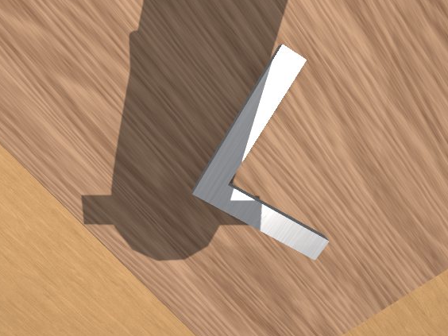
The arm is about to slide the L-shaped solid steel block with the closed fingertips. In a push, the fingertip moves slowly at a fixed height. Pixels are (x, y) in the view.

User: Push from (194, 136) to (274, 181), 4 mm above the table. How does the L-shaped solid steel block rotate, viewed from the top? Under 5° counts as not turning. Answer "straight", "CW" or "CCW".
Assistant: straight
